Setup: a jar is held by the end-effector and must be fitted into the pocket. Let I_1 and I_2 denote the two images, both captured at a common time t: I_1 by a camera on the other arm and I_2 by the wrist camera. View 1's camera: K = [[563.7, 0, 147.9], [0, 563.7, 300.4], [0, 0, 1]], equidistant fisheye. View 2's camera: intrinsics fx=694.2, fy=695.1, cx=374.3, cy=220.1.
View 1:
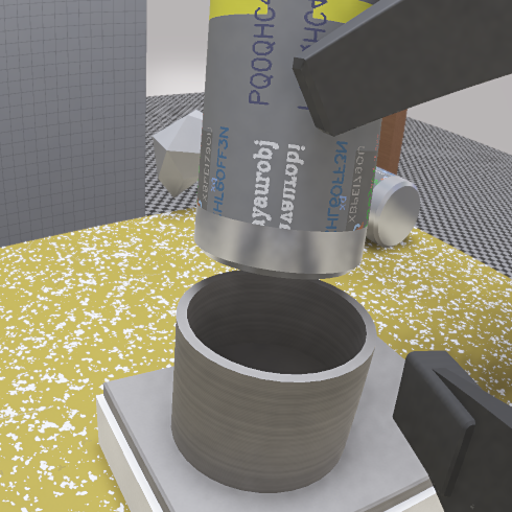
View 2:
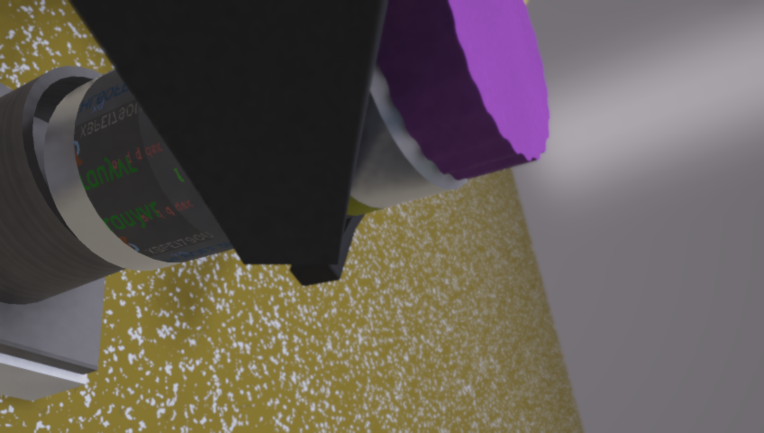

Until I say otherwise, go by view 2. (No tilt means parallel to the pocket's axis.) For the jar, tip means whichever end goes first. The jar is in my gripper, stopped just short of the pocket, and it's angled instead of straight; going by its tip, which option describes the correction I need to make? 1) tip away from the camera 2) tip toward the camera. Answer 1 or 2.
2
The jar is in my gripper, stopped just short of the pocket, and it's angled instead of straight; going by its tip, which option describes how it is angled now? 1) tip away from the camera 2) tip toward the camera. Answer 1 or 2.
1
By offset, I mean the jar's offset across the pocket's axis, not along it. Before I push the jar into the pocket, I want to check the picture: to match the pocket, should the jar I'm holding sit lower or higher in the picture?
higher
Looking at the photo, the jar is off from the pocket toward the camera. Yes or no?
Yes
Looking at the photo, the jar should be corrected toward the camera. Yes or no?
No
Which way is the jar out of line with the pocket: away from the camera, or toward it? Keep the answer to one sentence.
It is out of line toward the camera.
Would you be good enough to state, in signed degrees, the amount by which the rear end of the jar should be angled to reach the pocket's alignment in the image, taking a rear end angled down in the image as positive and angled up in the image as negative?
-2°
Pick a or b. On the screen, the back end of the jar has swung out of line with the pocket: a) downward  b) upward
a
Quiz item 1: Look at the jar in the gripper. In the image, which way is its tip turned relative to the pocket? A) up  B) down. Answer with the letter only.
A
